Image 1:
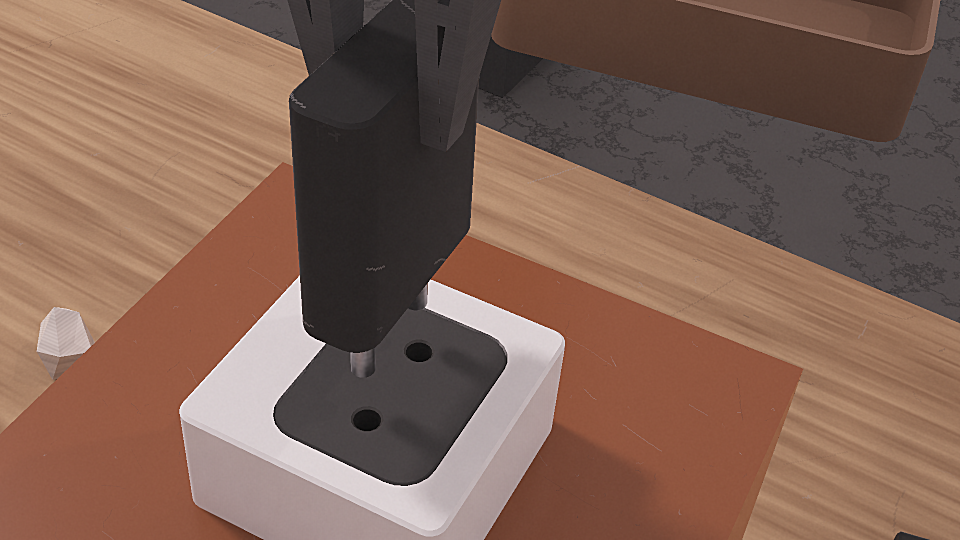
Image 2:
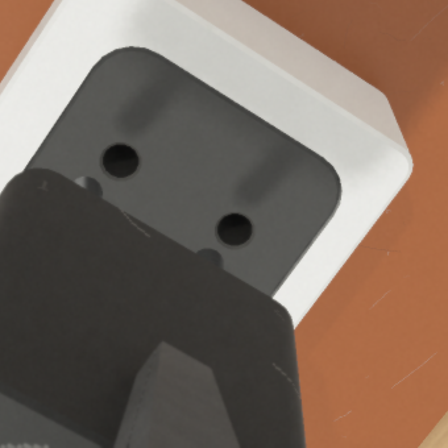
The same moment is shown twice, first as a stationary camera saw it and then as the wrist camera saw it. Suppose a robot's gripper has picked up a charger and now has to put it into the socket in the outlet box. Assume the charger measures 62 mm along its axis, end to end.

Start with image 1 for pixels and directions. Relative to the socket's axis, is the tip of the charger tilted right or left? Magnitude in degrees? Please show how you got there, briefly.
Tip at [390, 336]
50 mm back along its center line: [391, 112]
If it were straight, that would be at [395, 114]
The difference has a component of 4.3 px left
At about 6.51 px/mm, that's 4.3 / 6.51 = 0.7 mm
Its back end leans asin(0.7 / 50) = 1° that way, so its tip points right
Answer: 1 deg right

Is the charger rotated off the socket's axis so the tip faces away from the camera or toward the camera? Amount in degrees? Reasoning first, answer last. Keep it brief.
If it were straight, the charger would be seen about 43° from end-on
It's seen about 43° from end-on
Its back end leans 43 - 43 = 0°
Answer: 0 deg

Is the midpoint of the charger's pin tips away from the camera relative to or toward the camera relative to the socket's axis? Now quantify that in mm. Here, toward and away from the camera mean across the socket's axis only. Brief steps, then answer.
Image 1: tip at [390, 336], socket at [393, 383]
Image 2: tip at [147, 226], socket at [178, 196]
Let g be the gap along the axis, d the offset away from image 1's camera, and s the offset to the right in image 1
s ≈ -0.9 mm
In image 1 it looks 8.6 mm out along the axis: 0.65 g + 0.76 d = 8.6
In image 2 it looks -3.8 mm across the axis (right is positive): -1.0 d + 0.01 s = -3.8
Solving: g = 8.8 mm, d = 3.8 mm
Answer: 3.8 mm away

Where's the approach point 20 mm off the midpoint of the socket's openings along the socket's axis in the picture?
[395, 307]

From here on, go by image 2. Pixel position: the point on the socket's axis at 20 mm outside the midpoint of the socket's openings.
[174, 258]

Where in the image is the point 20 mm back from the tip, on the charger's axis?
[138, 297]

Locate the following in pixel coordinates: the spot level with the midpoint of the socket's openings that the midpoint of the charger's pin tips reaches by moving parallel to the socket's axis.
[150, 200]

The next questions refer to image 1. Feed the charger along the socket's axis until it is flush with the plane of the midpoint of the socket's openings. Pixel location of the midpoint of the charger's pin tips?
[389, 368]

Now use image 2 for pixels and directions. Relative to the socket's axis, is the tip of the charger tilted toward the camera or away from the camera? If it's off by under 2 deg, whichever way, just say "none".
none
